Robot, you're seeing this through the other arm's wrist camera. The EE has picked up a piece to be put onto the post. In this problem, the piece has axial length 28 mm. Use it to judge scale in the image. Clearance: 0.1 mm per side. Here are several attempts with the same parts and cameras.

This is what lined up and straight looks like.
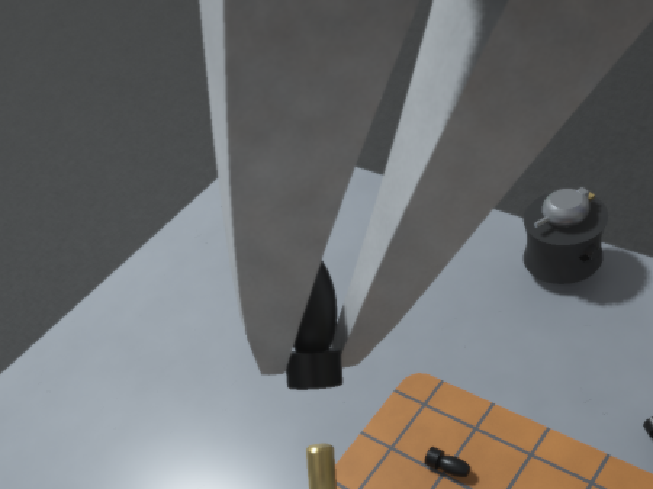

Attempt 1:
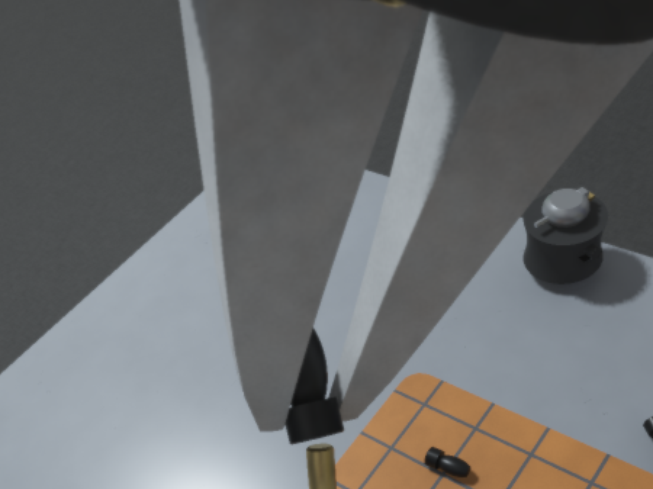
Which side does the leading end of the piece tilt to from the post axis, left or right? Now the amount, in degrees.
10° right
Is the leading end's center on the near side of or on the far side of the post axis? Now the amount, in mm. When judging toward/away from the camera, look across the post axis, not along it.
3 mm to the near side
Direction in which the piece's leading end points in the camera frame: [0.24, 0.97, 0.01]
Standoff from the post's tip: 2 mm

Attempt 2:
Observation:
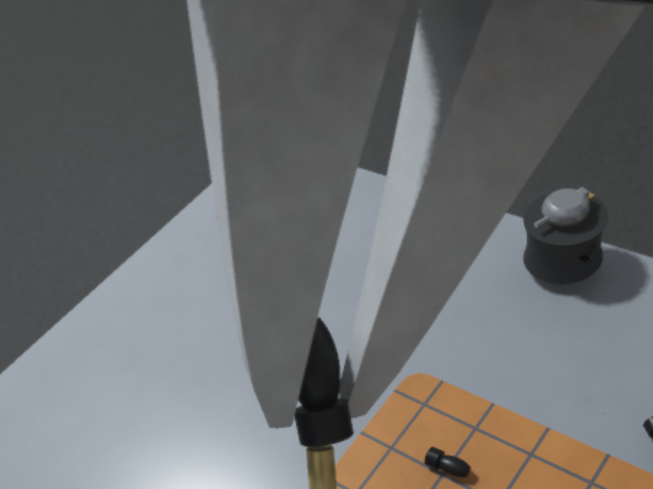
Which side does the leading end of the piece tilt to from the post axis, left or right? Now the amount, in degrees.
7° right
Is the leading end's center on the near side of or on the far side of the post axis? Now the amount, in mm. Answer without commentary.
1 mm to the far side
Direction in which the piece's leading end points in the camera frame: [0.18, 0.96, 0.21]
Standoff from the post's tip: 1 mm

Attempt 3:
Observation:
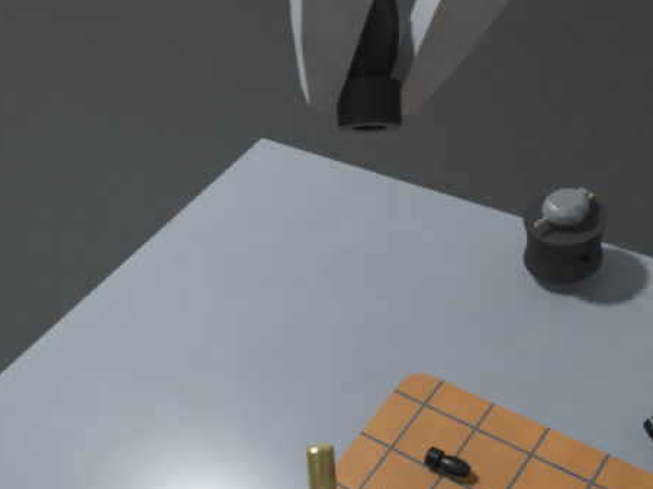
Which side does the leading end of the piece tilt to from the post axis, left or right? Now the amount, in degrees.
2° left
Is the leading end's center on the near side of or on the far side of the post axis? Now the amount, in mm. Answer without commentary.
12 mm to the near side
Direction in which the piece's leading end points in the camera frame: [0.03, 0.97, 0.24]
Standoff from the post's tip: 67 mm

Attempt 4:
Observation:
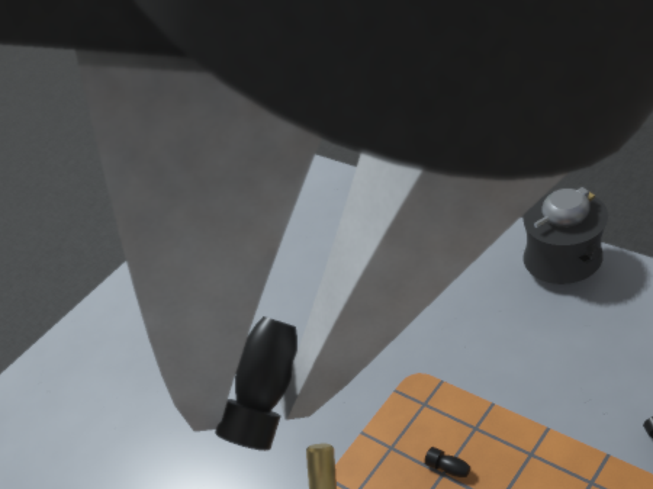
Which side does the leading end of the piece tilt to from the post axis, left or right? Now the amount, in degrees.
22° left
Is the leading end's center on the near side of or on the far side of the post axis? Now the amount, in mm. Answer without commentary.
4 mm to the near side
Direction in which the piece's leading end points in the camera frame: [-0.30, 0.95, 0.07]
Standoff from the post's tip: 3 mm

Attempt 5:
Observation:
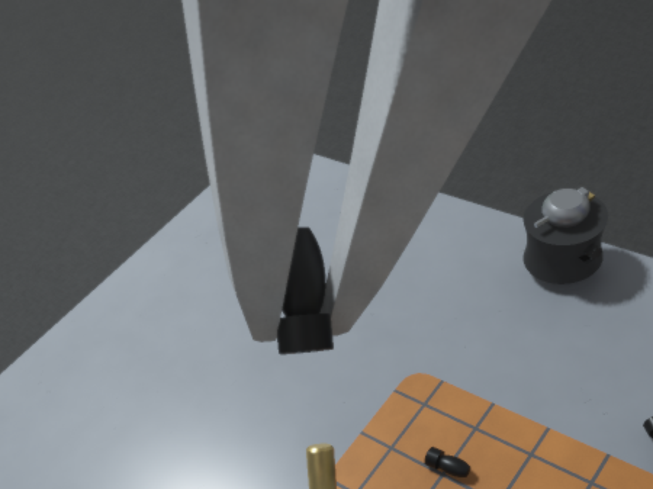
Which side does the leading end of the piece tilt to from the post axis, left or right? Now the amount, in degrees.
2° right
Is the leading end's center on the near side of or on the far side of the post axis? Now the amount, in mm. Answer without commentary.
3 mm to the far side
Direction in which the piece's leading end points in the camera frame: [0.10, 0.99, 0.07]
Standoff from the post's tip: 22 mm

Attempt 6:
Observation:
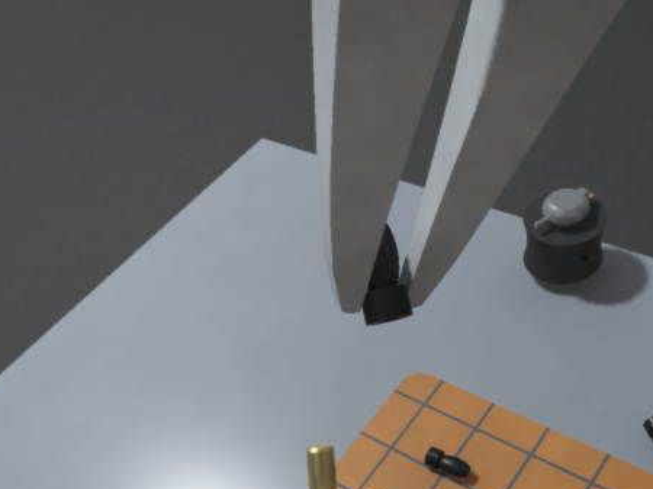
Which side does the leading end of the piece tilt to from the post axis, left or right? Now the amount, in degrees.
9° right
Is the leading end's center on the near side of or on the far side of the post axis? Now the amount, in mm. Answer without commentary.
28 mm to the far side
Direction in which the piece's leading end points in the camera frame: [0.23, 0.97, 0.05]
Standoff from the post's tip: 27 mm

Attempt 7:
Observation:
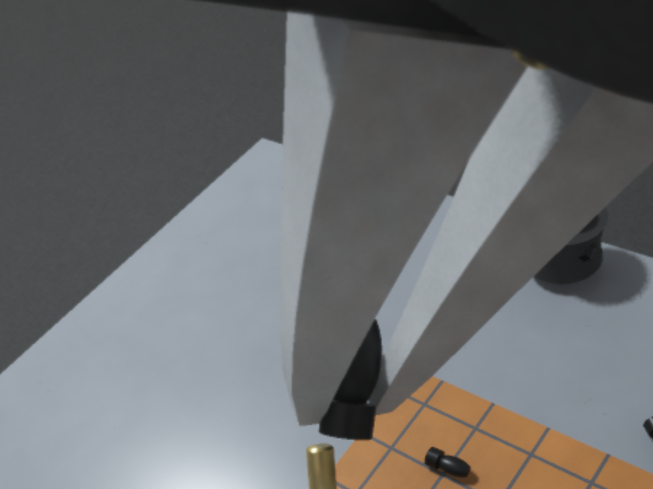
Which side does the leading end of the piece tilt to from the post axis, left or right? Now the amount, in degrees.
11° left
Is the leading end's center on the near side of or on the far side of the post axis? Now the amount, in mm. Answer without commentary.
3 mm to the far side
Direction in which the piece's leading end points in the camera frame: [-0.13, 0.99, 0.09]
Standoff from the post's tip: 1 mm
